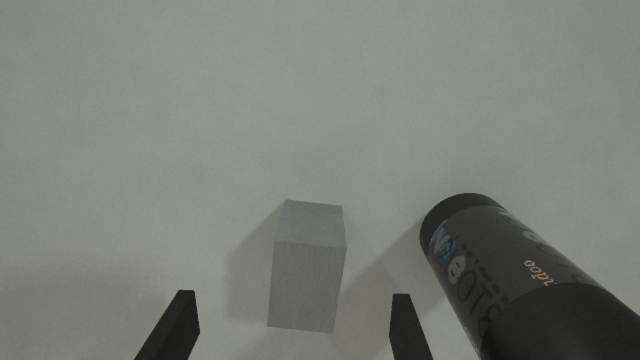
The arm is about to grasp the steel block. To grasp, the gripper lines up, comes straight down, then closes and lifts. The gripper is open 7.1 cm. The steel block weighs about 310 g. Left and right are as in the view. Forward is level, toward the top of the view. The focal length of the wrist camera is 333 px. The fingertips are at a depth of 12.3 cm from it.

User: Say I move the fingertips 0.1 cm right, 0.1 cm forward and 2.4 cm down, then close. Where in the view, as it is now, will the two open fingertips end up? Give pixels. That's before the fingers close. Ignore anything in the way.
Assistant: (219, 271) and (382, 274)

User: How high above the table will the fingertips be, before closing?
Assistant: 2.1 cm

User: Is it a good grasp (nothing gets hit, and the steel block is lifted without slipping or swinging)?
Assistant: Yes

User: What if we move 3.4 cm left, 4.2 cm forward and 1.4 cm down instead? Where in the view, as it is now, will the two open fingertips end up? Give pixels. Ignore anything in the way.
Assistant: (106, 190) and (298, 193)

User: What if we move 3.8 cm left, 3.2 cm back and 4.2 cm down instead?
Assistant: (161, 305) and (298, 307)

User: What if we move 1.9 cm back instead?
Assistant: (203, 352) and (387, 356)
